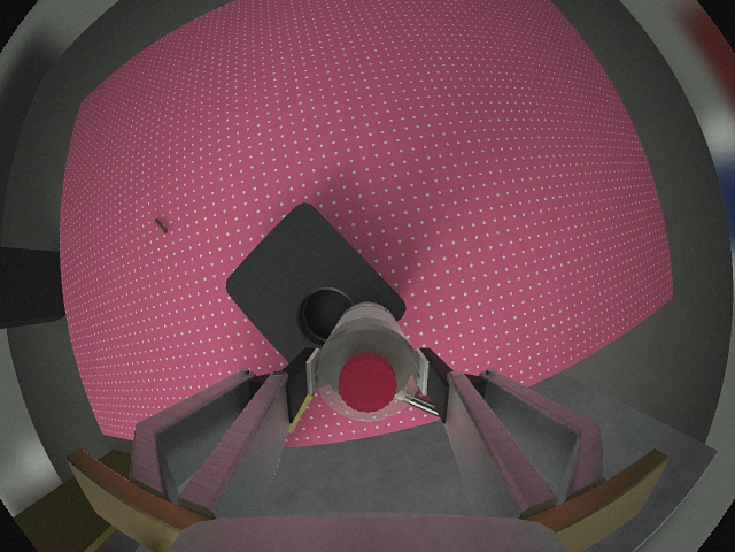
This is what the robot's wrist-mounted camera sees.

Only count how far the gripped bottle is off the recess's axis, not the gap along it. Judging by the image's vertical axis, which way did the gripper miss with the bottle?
Down
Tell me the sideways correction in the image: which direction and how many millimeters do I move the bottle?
Left, 38 mm
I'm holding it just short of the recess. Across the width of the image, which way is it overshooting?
To the right.
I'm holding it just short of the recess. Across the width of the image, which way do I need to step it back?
To the left.
